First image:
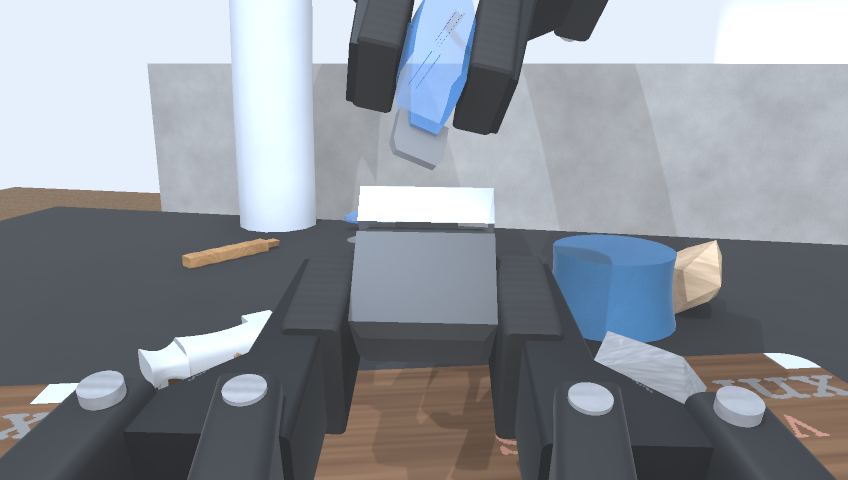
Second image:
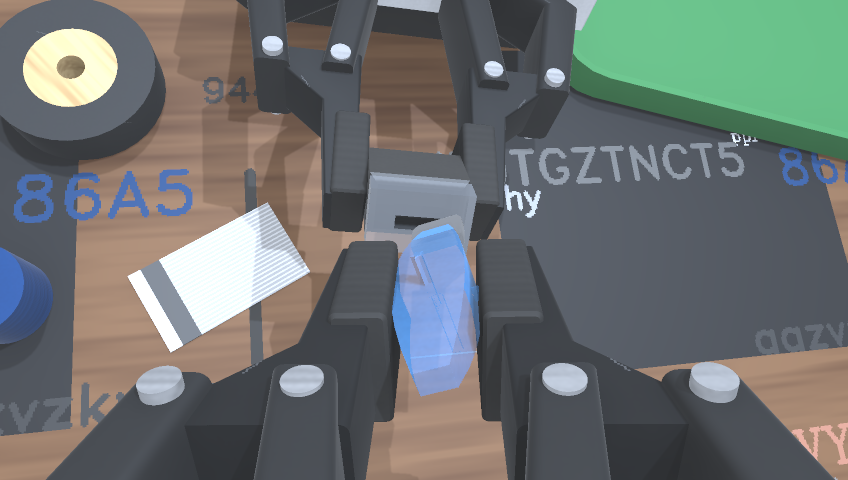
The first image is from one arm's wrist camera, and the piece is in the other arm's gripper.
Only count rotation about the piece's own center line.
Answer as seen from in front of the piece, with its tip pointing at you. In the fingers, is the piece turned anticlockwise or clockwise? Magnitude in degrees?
clockwise, 17°
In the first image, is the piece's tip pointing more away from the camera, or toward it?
toward
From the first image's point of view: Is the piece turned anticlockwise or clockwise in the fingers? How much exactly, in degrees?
clockwise, 17°
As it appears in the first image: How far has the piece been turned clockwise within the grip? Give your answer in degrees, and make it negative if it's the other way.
17
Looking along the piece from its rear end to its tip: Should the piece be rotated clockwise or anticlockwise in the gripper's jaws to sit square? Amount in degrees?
clockwise, 17°
